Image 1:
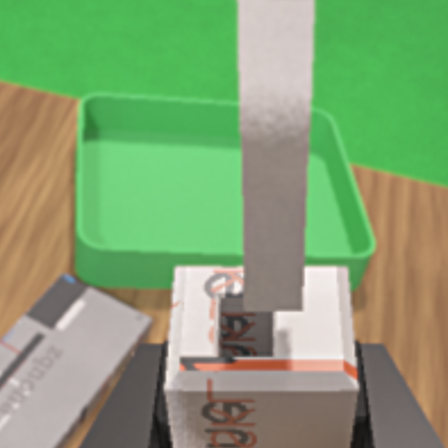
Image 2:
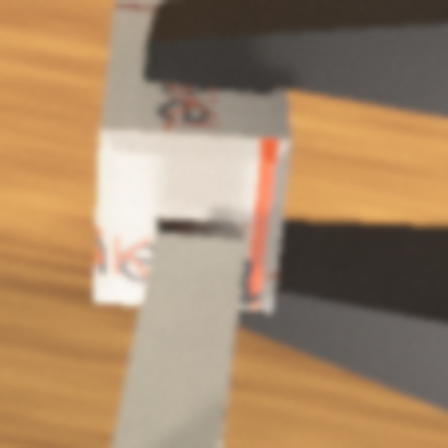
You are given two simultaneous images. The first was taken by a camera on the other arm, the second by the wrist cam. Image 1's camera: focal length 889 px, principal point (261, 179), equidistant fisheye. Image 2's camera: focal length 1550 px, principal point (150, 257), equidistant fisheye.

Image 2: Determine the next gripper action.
Swing the held rectangular piece's back end 5 degrees right, pivoting on its tip. Move the held rectangular piece 3.2 mm away from the camera. Then slide it straight in.
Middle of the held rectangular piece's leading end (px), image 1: (272, 285)
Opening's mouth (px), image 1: (245, 324)
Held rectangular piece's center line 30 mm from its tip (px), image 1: (274, 59)
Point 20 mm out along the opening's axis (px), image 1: (243, 205)
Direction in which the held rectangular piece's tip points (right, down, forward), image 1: [0.00, 0.81, 0.59]
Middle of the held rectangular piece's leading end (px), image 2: (198, 261)
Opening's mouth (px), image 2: (199, 247)
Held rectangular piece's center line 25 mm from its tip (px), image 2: (173, 422)
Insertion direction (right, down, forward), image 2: [0.03, -0.60, 0.80]
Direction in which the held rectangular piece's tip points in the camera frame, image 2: [0.12, -0.59, 0.80]
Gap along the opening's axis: 6.8 mm
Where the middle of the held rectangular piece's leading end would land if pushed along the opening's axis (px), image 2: (198, 223)
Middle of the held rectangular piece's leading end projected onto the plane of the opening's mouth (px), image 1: (272, 322)
